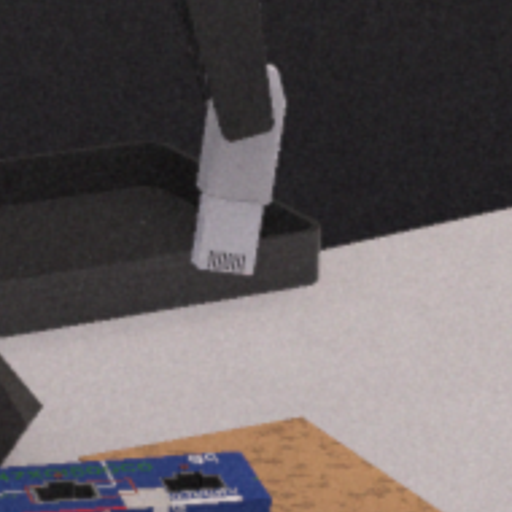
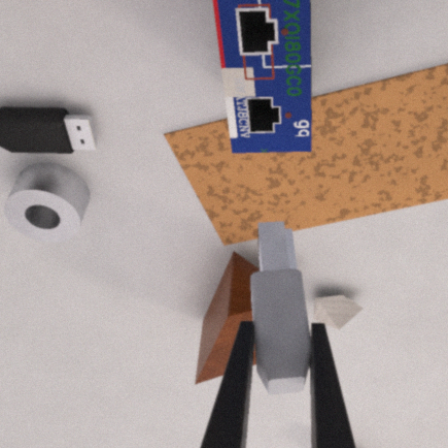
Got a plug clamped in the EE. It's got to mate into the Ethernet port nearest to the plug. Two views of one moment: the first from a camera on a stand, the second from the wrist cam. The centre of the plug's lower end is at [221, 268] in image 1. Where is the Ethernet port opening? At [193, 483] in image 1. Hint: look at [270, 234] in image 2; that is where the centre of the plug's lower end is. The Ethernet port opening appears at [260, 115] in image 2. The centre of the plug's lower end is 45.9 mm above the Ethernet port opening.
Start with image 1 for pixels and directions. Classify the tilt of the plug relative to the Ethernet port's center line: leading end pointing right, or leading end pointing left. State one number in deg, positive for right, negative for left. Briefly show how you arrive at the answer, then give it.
Leading end at [221, 268]
20 mm back along its center line: [236, 171]
If it were straight, that would be at [224, 173]
The difference has a component of 12.2 px right
At about 4.94 px/mm, that's 12.2 / 4.94 = 2.5 mm
Its back end leans asin(2.5 / 20) = 7° that way, so its leading end points left
=> -7

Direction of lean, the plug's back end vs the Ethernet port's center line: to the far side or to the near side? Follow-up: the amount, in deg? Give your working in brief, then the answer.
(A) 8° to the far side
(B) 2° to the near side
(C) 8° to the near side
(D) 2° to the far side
Leading end at [221, 268]
20 mm back along its center line: [236, 171]
If it were straight, that would be at [224, 173]
The difference has a component of 3.9 px to the far side
At about 1.45 px/mm, that's 3.9 / 1.45 = 2.7 mm
Its back end leans asin(2.7 / 20) = 8° that way, so its leading end points to the near side
=> A

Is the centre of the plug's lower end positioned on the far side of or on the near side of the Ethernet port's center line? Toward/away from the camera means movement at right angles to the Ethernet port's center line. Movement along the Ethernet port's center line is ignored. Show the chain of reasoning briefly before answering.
Image 1: leading end at [221, 268], Ethernet port at [193, 483]
Image 2: leading end at [270, 234], Ethernet port at [260, 115]
Let g be the gap along the axis, d the offset away from image 1's camera, and s the offset to the right in image 1
s ≈ 4.8 mm
In image 1 it looks 44.2 mm out along the axis: 0.92 g + 0.4 d = 44.2
In image 2 it looks 4.6 mm across the axis (right is positive): 0.99 d - 0.13 s = 4.6
Solving: g = 45.7 mm, d = 5.3 mm
=> Far side

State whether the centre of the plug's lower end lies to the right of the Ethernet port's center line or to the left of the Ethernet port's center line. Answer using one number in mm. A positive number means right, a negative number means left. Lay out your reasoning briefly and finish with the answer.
Leading end at [221, 268], Ethernet port at [193, 483]
Gap along the axis ≈ 45.9 mm
Pushed straight in, it lands at [216, 474]
Its miss has a component of 22.6 px right
Scale that way ≈ 4.69 px/mm
Offset = 22.6 / 4.69 = 4.8 mm
=> 4.8
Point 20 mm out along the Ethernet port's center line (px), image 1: [195, 395]
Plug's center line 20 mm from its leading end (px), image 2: [277, 301]
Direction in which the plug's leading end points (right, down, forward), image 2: [-0.12, -0.80, 0.59]
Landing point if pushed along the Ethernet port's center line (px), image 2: [274, 131]
